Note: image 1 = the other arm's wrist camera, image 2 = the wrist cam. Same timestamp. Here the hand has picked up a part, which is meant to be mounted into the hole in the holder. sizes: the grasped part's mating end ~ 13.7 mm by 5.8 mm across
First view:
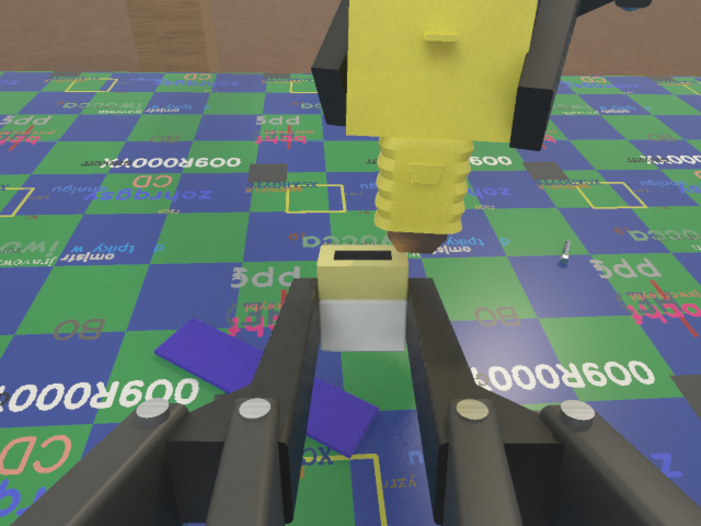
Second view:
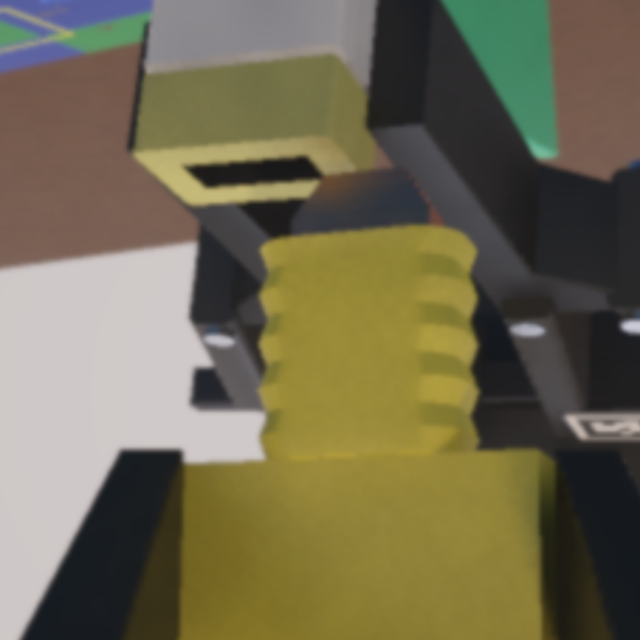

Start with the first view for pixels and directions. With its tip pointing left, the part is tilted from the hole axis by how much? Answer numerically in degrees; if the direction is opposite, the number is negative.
3

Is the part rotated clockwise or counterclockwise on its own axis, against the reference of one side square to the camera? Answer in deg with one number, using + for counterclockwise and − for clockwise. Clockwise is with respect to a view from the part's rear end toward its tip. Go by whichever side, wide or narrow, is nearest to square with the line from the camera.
5

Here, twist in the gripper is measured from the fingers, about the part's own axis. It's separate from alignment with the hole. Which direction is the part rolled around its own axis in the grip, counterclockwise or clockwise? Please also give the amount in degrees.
counterclockwise, 17 deg

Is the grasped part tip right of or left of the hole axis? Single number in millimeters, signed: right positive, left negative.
12.5

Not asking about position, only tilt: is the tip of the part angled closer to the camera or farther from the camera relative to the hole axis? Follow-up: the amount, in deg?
farther, 5 deg

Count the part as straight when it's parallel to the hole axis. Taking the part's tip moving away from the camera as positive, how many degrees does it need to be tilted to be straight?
-5°
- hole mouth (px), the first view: (362, 255)
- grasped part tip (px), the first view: (414, 249)
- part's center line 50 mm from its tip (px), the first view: (437, 22)
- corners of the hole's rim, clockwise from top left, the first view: (334, 250), (391, 250), (392, 260), (333, 260)
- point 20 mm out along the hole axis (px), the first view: (362, 174)
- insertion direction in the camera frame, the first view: [0.01, 0.91, 0.40]
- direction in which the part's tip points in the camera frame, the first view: [-0.03, 0.87, 0.49]
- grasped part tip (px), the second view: (368, 175)
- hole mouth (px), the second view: (254, 172)
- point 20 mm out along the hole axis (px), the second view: (235, 360)
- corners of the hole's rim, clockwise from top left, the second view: (179, 165), (307, 154), (328, 180), (205, 189)
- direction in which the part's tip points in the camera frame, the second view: [0.01, -0.98, 0.18]
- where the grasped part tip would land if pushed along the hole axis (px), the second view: (369, 163)
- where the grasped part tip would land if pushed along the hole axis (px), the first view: (414, 255)

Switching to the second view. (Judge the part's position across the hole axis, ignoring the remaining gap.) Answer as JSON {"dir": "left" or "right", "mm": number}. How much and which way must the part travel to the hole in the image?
{"dir": "left", "mm": 11.5}

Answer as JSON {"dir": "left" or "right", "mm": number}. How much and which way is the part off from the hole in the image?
{"dir": "right", "mm": 11.5}

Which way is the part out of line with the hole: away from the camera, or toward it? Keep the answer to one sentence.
It is out of line toward the camera.
